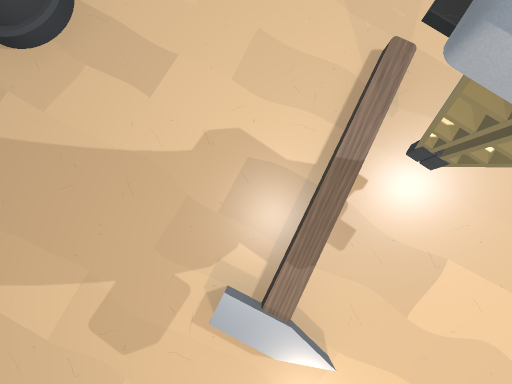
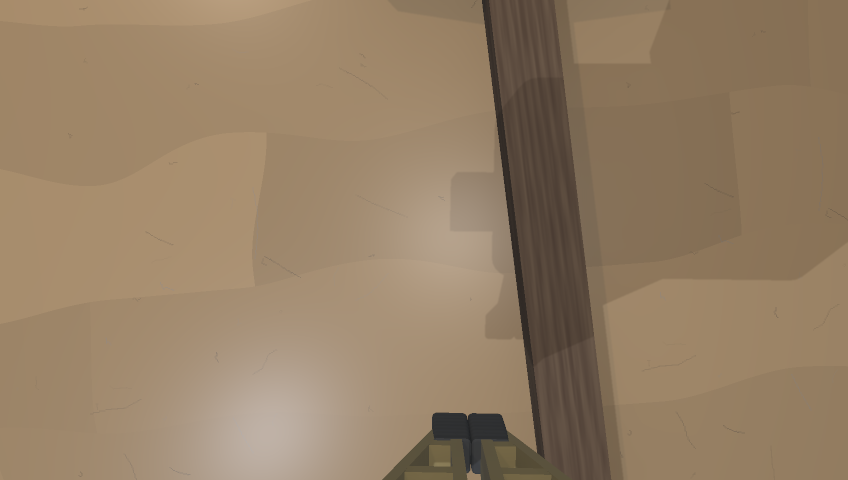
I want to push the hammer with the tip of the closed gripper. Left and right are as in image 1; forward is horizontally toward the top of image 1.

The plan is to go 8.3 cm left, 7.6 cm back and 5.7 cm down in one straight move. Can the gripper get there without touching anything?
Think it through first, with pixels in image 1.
Path of the gripper's tip: [421, 157] to [293, 258]
Height above the table: 5.0 cm to -0.8 cm
After 6.8 cm, a finger hits the hammer at [341, 209].
Answer: No
